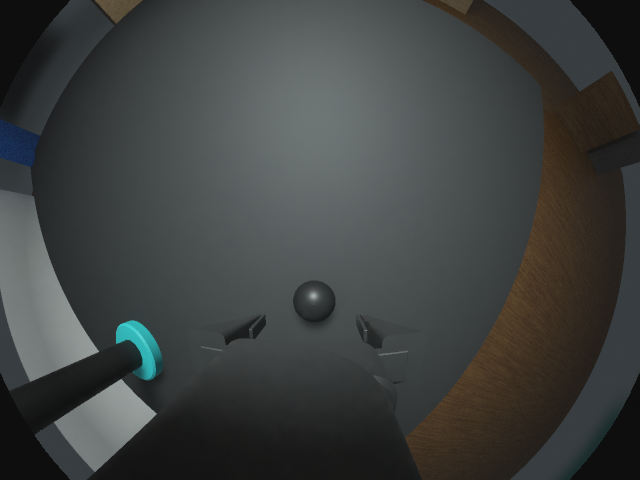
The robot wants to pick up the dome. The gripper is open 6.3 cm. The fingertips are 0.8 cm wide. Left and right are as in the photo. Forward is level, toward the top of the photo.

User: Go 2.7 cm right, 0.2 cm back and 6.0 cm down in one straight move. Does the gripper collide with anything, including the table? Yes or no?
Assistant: Yes
